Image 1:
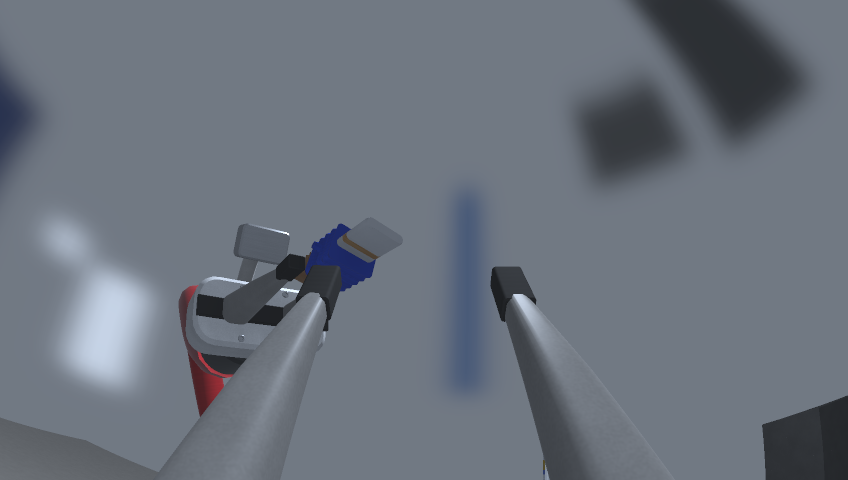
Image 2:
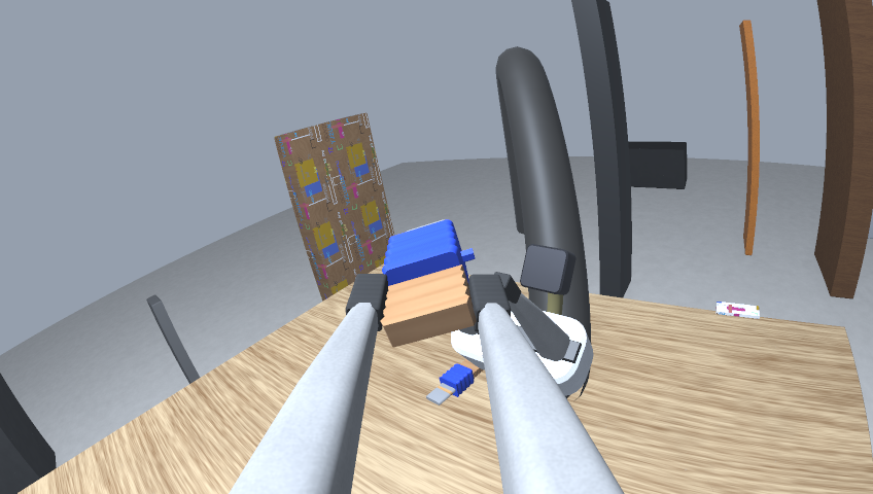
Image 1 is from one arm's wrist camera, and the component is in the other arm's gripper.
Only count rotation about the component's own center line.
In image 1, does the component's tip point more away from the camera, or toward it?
Toward
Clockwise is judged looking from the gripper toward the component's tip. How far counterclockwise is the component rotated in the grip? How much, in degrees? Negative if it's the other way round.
+18
